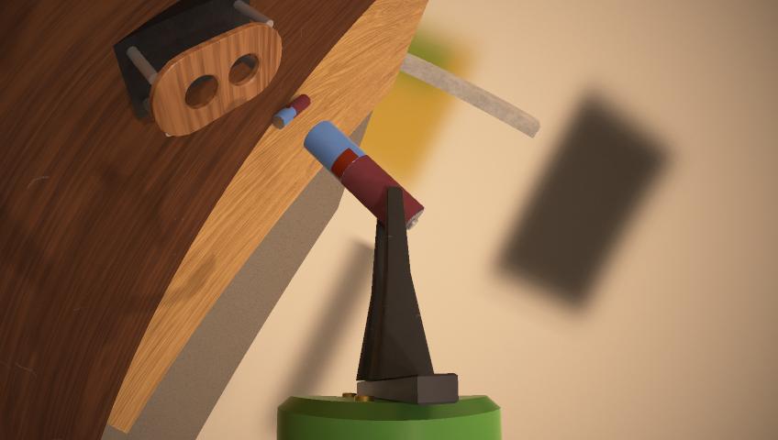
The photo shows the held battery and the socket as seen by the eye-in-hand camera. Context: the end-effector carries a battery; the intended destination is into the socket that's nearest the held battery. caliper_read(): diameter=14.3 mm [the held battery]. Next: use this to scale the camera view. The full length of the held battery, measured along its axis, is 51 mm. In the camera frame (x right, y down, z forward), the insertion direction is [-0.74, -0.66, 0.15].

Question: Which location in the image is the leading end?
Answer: [317, 134]
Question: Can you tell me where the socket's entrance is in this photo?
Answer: [245, 71]
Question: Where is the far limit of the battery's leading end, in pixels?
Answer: [323, 139]
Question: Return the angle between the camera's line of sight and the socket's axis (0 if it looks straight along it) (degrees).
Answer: 48 deg
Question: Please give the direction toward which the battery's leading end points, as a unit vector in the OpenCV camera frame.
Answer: [-0.71, -0.68, 0.17]
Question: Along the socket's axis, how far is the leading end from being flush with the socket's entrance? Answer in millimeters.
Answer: 51 mm
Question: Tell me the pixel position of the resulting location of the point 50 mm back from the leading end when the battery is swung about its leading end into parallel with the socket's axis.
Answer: [414, 219]
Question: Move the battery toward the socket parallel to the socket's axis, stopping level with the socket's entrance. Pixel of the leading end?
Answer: [242, 71]
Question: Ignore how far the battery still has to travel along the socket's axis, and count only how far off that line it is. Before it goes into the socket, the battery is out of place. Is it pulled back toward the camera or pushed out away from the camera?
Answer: Pulled back
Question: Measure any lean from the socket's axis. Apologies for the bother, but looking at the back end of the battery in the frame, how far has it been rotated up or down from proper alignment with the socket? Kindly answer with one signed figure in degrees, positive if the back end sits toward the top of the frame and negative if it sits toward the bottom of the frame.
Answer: -2°
